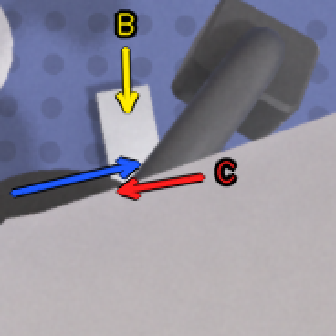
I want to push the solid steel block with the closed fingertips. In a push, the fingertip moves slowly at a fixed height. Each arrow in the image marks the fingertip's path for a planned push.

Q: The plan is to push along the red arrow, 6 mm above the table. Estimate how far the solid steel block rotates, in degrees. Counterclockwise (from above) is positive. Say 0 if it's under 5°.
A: -62
